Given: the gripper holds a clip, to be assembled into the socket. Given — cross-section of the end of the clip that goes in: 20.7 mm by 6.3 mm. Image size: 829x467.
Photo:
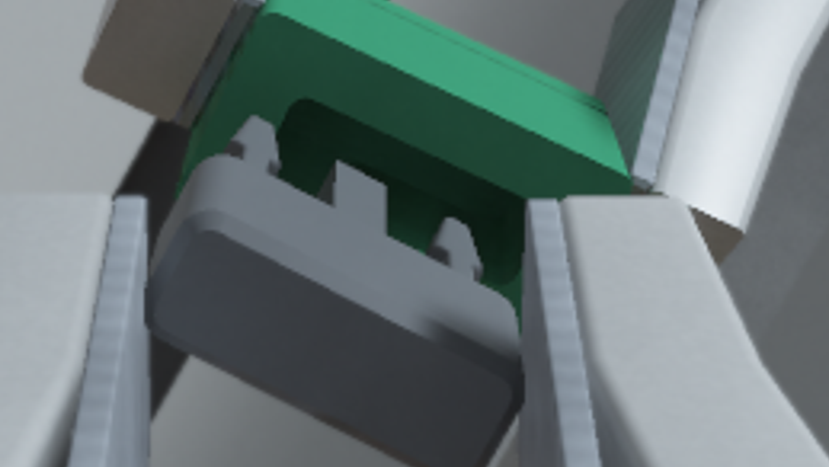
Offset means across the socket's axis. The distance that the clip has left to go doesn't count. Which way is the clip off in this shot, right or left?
It's off to the left.
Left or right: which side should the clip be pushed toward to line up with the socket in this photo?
right
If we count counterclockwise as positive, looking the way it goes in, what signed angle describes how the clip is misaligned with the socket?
-3°
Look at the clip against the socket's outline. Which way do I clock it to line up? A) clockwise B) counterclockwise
B
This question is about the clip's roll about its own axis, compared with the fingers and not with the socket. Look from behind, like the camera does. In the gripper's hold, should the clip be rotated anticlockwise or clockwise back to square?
It should be rotated anticlockwise by 28 degrees.
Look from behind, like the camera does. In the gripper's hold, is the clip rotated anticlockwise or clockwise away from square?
It's rotated clockwise by 28 degrees.
